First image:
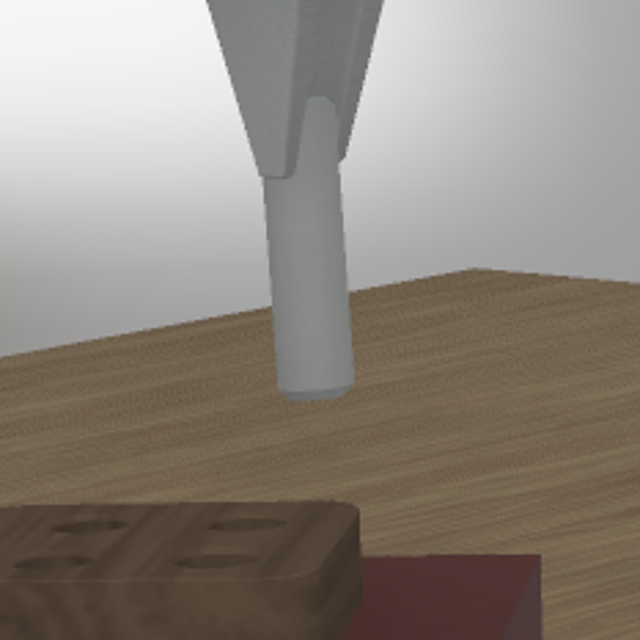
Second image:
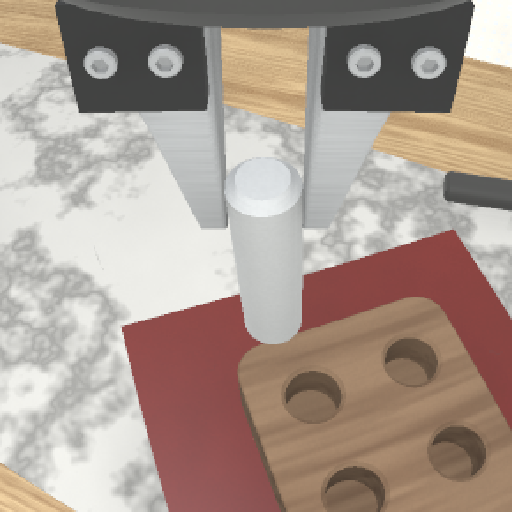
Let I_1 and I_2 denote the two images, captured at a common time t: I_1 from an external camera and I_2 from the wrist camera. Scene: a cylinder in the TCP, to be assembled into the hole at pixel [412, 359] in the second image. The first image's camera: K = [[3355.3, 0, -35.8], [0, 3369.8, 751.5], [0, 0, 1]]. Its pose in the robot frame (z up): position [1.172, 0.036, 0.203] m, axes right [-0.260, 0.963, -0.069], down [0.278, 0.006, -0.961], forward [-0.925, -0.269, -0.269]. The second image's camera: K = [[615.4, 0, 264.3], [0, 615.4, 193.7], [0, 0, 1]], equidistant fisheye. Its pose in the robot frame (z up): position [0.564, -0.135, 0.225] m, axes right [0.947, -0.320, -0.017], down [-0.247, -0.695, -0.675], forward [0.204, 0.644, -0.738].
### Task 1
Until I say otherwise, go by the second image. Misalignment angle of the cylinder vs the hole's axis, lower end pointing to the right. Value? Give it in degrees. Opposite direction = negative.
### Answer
1

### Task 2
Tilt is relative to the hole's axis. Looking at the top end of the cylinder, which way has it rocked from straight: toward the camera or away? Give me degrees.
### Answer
Toward the camera, 3°

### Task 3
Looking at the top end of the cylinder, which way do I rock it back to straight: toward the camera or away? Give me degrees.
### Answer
Away from the camera, 3°

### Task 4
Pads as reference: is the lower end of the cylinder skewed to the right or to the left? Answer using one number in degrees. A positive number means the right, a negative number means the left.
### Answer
3
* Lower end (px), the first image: [317, 396]
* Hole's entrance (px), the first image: [216, 557]
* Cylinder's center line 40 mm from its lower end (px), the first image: [300, 168]
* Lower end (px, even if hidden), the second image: [273, 322]
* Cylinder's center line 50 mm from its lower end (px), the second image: [263, 186]
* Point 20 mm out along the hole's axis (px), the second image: [427, 321]
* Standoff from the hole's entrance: 20.9 mm
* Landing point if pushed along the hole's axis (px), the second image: [274, 361]
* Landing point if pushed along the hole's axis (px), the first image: [321, 512]
